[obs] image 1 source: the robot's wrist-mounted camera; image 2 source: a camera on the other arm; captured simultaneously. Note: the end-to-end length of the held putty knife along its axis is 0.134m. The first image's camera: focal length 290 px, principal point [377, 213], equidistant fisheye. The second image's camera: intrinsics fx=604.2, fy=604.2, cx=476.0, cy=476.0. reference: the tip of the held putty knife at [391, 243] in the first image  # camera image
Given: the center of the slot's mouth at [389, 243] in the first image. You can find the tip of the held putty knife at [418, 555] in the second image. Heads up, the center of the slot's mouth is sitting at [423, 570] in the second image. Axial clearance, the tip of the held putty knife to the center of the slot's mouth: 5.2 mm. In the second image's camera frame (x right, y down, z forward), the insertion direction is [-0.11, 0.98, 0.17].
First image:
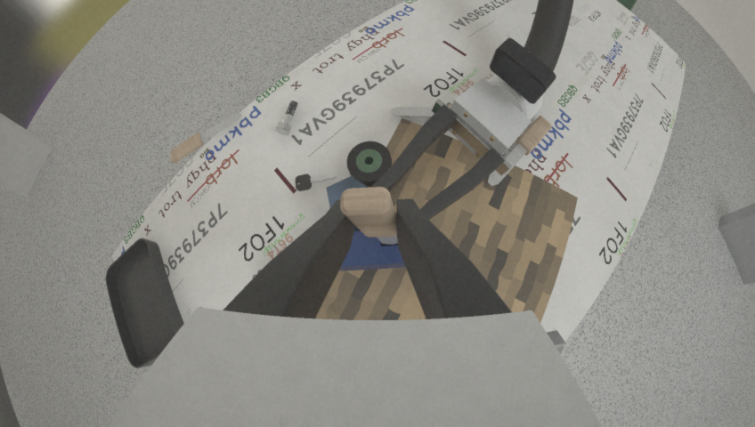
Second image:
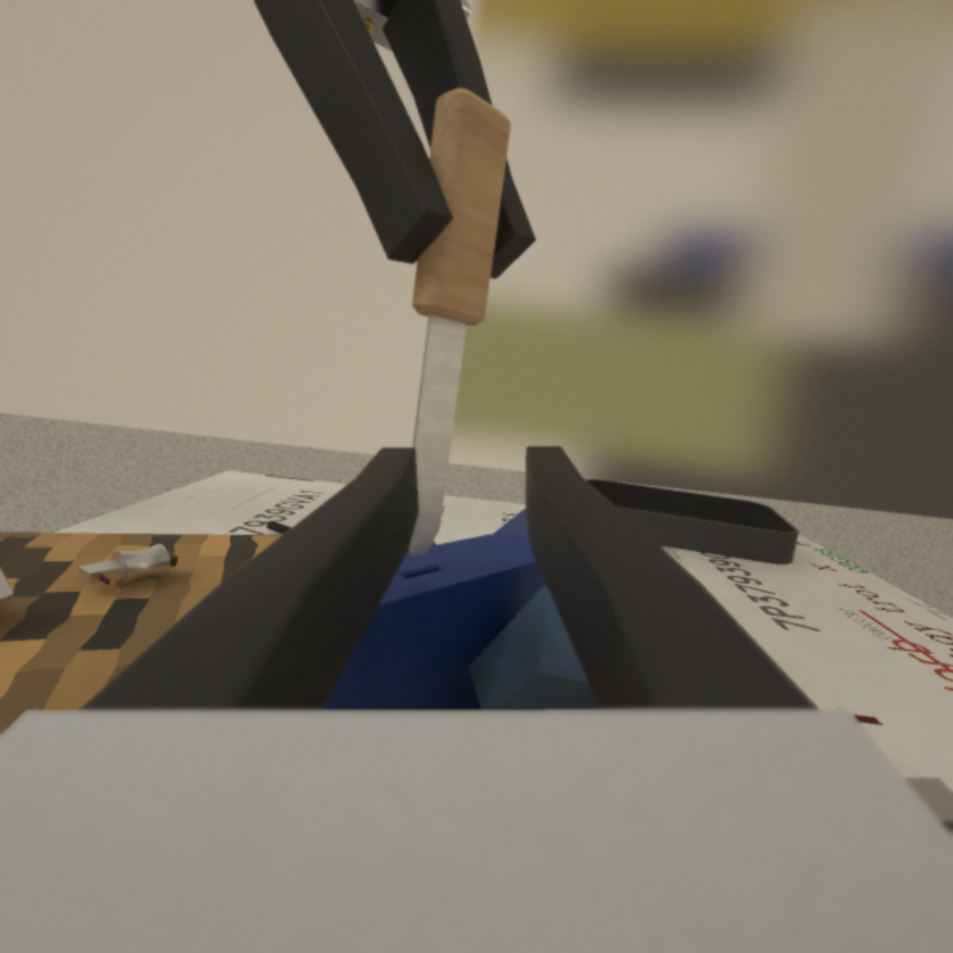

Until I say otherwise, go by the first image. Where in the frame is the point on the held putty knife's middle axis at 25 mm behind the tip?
[388, 239]
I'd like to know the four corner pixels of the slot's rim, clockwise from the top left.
[380, 242], [398, 241], [398, 244], [380, 245]
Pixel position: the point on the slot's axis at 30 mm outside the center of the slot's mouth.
[388, 237]
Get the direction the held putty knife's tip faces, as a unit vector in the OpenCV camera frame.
[0.14, 0.25, 0.96]
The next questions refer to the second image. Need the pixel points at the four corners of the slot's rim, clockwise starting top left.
[400, 574], [438, 565], [445, 568], [407, 577]
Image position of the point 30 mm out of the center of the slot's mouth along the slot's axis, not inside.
[432, 478]
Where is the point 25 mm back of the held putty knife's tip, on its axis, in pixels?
[428, 476]
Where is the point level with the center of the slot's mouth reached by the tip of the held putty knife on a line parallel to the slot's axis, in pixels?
[416, 570]
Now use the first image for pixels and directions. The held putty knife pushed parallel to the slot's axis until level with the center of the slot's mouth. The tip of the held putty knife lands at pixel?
[391, 244]
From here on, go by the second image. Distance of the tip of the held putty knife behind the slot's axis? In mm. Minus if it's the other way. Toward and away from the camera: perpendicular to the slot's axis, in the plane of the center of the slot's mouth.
-0.4
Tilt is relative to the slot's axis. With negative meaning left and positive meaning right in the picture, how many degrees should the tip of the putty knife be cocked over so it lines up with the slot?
1.9°
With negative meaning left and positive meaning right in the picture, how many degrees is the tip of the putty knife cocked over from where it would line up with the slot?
-1.9°
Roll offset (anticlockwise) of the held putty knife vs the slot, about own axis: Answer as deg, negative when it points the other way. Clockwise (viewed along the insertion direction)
-2.9
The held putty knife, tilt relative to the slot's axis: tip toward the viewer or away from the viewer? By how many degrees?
Toward, 3.0°
